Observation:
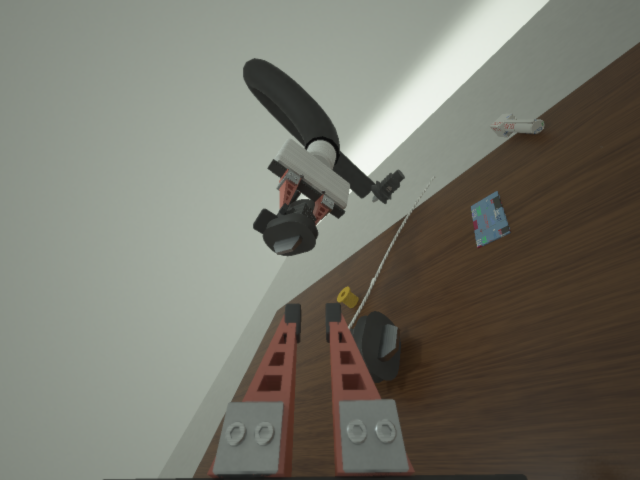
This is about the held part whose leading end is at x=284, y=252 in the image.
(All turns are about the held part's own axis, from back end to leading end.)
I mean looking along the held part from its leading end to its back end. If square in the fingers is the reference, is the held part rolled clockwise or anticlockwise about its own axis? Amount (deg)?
clockwise, 25 degrees
